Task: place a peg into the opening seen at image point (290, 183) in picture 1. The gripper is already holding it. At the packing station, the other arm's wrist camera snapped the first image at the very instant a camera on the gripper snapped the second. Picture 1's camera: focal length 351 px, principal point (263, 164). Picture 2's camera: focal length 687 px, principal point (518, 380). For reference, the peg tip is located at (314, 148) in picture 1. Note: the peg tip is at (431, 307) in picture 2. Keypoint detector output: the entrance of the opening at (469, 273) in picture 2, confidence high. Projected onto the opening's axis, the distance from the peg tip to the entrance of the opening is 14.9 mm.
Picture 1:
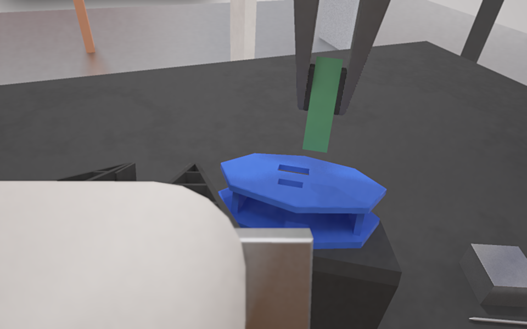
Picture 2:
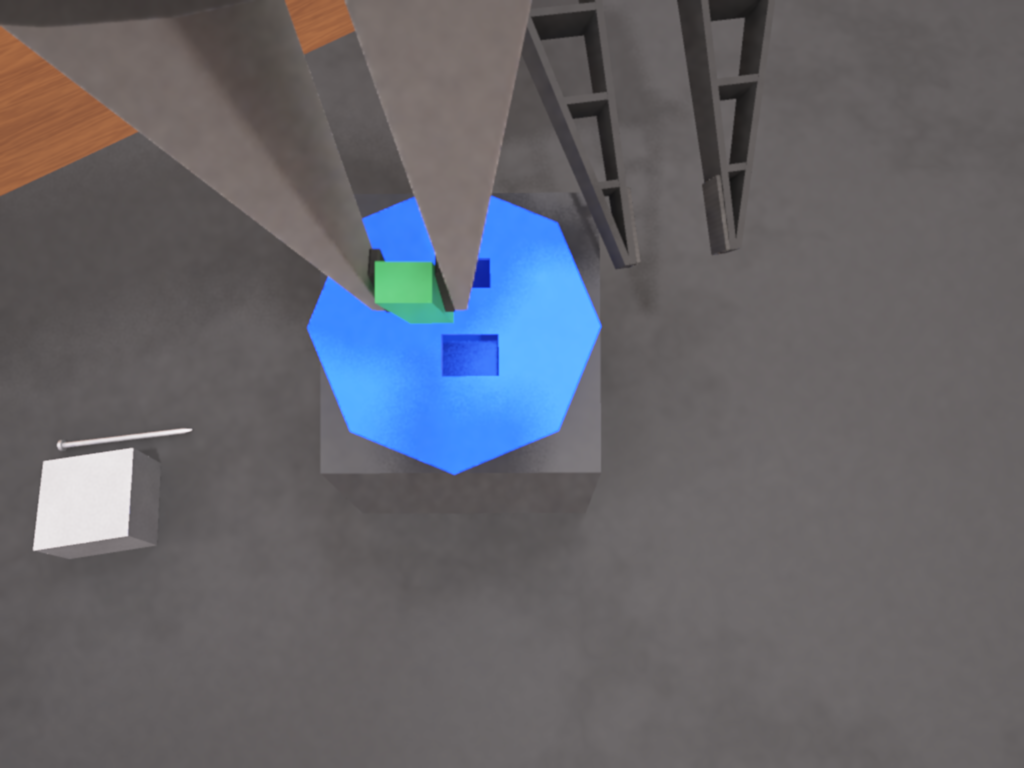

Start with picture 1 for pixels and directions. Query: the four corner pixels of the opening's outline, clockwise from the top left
(278, 178), (303, 182), (302, 188), (276, 184)

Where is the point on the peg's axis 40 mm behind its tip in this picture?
(328, 61)

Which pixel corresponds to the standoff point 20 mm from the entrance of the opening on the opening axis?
(296, 140)

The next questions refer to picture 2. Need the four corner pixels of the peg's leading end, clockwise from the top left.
(410, 292), (453, 291), (453, 323), (410, 323)

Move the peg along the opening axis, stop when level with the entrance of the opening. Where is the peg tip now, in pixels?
(439, 314)

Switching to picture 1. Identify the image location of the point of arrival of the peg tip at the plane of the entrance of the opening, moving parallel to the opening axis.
(309, 178)

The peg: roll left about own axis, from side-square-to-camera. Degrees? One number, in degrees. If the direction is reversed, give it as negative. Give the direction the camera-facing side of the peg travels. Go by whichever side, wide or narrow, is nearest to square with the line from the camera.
-1

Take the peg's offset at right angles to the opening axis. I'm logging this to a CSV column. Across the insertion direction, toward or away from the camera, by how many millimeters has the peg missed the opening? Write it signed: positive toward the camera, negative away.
-11.5

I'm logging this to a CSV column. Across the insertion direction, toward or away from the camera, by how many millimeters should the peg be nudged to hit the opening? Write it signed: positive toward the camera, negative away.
11.5

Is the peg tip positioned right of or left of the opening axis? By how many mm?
Right, 8.6 mm

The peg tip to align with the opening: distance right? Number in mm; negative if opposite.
-8.6

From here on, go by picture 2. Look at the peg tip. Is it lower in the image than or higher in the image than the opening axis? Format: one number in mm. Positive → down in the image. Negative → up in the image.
11.6

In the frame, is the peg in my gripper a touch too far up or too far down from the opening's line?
down
